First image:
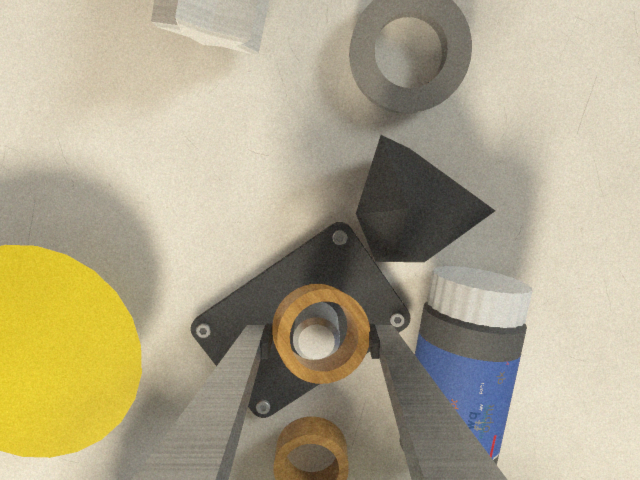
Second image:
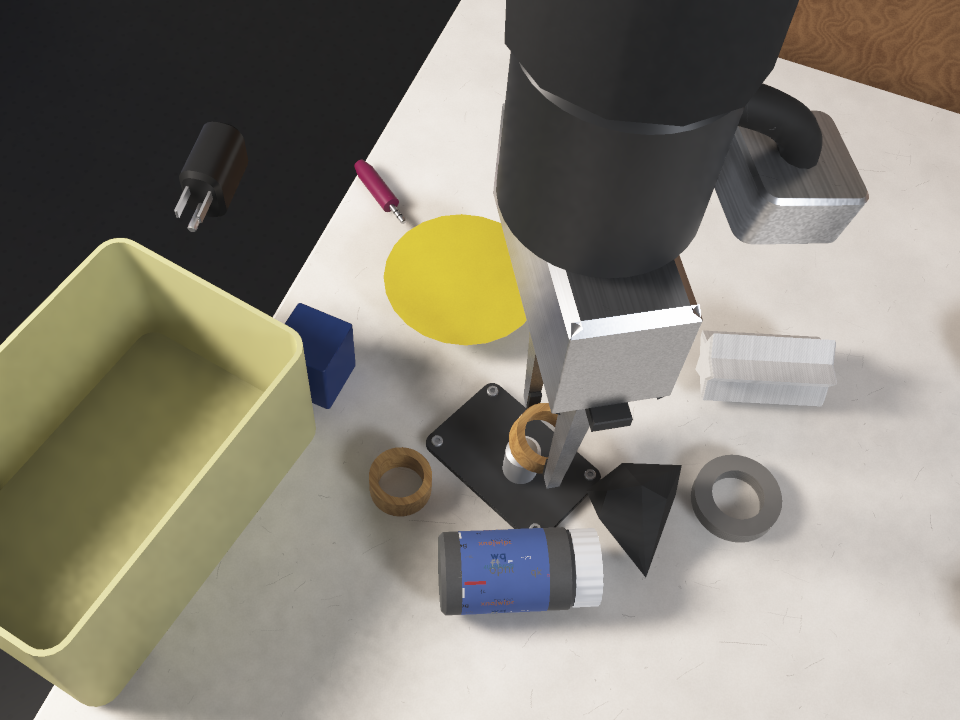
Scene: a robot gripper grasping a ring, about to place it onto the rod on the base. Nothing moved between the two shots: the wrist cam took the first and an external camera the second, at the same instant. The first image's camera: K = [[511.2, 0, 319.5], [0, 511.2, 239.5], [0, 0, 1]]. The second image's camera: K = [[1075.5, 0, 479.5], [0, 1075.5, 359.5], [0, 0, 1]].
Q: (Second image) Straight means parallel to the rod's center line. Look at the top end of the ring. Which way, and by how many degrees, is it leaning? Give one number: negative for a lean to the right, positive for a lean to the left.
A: -12°
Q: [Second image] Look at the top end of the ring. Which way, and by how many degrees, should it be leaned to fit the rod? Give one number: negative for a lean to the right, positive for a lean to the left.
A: +12°
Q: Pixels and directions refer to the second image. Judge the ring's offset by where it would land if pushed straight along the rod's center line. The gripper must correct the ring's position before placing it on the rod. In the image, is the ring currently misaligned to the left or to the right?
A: To the right
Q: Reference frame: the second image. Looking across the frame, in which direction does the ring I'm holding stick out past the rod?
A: To the right.
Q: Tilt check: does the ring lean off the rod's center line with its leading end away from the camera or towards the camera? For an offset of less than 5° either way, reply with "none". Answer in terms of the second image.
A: away
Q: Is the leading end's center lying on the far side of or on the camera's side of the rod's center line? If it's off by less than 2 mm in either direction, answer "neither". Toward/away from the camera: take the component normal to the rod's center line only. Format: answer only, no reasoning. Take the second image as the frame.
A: far side
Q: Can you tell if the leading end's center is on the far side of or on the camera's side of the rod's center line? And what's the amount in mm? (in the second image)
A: far side, 3 mm
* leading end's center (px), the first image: [315, 327]
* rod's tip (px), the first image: [316, 341]
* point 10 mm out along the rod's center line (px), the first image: [316, 353]
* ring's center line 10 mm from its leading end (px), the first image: [321, 333]
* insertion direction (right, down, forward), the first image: [0.00, -0.18, 0.98]
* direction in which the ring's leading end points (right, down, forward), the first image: [-0.20, -0.03, 0.98]
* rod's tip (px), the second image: [523, 449]
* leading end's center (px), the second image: [539, 442]
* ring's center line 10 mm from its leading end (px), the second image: [545, 436]
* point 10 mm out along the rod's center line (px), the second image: [525, 440]
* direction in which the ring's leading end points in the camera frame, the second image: [-0.24, 0.34, 0.91]
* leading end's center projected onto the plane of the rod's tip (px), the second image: [538, 446]
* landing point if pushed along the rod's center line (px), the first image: [315, 322]
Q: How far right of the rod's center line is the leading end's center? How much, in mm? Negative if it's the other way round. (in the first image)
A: 0
